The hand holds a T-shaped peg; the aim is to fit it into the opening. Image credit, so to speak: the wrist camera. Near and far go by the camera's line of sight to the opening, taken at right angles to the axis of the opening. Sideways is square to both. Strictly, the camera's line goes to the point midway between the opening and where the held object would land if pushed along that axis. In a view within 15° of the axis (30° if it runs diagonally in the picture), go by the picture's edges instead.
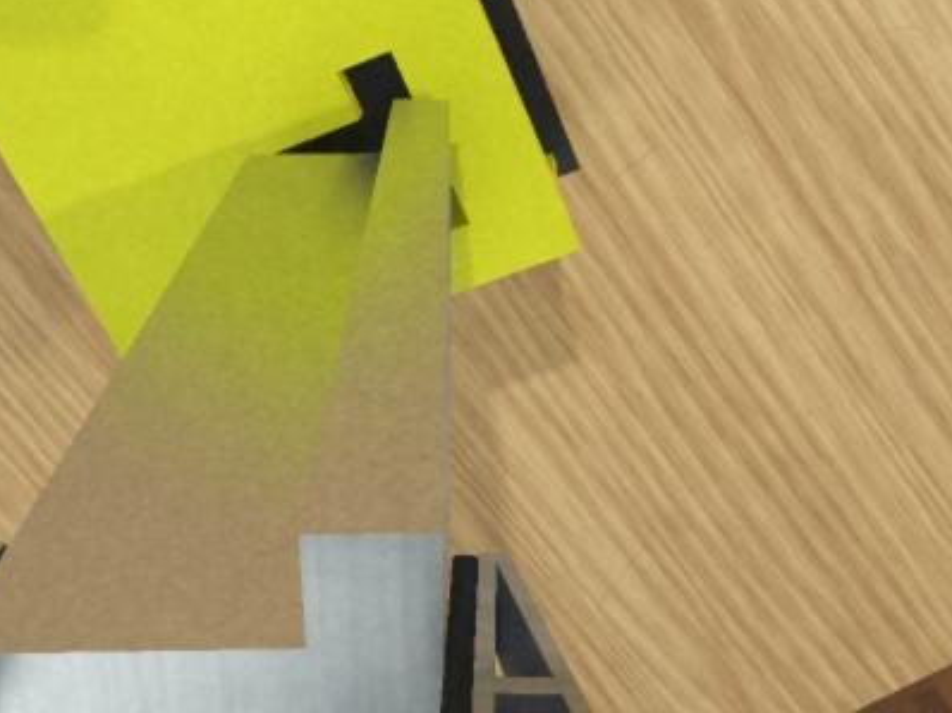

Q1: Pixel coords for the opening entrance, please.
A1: x=343, y=173
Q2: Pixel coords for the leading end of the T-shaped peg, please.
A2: x=351, y=195
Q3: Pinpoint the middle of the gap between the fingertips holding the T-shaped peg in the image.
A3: x=244, y=591
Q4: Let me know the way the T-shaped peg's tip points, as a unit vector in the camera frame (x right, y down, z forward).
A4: [-0.02, -0.32, 0.95]
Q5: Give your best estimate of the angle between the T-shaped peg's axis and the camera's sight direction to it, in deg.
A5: 22 degrees
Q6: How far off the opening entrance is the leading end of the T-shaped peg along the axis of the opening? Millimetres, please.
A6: 12 mm
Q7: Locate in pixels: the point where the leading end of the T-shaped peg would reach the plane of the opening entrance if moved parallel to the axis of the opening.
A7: x=361, y=173
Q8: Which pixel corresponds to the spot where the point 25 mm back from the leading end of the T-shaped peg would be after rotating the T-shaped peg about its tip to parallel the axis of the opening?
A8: x=326, y=250
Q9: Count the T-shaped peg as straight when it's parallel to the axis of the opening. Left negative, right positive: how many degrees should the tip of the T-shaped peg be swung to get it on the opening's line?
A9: 3°
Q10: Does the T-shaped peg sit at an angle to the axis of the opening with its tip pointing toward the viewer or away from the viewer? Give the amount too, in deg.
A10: away, 2 degrees
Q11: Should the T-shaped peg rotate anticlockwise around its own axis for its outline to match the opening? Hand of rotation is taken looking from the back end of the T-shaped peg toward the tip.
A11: yes
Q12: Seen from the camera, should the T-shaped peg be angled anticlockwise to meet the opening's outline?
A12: Yes
